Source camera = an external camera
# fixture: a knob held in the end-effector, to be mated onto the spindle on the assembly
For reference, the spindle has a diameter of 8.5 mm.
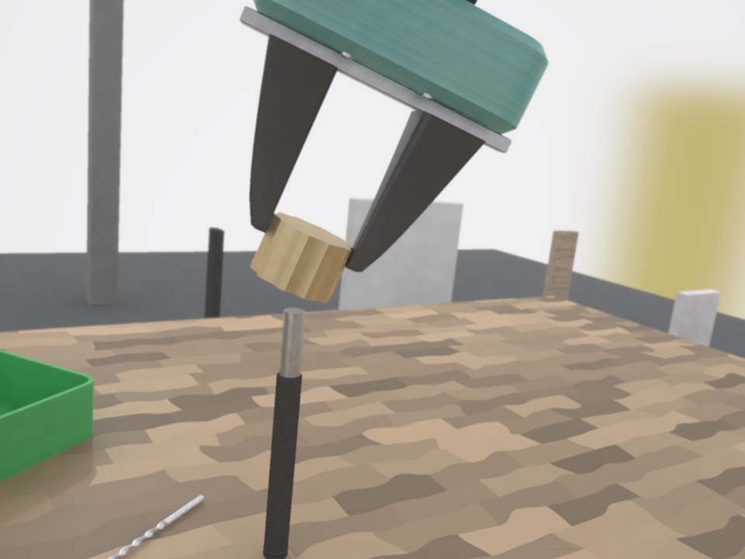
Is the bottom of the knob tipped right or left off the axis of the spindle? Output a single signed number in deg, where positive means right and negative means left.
-19.2

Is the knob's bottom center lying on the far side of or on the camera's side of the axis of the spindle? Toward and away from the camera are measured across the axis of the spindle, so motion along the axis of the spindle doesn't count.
far side

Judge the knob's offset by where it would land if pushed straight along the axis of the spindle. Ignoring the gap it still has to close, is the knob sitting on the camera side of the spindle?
No

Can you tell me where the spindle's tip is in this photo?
(294, 310)

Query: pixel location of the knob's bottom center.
(290, 282)

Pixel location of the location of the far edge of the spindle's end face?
(294, 307)

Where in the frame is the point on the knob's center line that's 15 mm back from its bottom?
(305, 250)

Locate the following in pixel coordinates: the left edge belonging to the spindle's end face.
(283, 309)

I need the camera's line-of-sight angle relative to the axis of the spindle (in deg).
74.7

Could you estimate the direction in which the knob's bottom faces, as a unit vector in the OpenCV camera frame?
[-0.42, 0.89, 0.18]

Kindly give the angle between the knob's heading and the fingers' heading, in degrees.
0.0

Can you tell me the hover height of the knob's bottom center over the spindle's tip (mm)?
7.7

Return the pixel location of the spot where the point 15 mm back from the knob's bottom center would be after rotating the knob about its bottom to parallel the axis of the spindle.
(293, 247)

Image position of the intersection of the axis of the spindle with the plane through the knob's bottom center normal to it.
(296, 291)

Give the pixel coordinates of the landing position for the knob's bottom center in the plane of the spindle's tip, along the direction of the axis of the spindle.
(289, 300)
